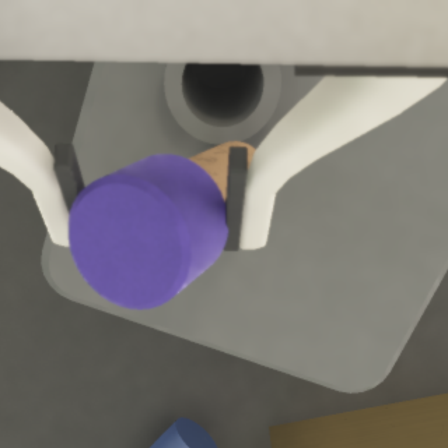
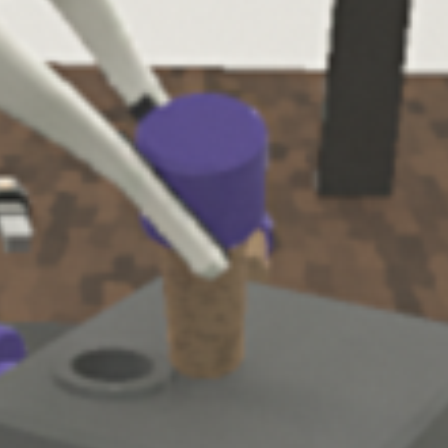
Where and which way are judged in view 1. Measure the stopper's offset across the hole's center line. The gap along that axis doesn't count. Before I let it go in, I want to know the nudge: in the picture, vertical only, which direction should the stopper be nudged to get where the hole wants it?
Up

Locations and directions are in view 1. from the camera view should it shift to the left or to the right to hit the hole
to the left

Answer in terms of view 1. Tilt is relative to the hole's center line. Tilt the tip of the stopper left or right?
Left

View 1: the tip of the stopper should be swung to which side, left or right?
left

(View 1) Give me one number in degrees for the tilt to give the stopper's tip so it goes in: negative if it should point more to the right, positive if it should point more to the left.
+21°
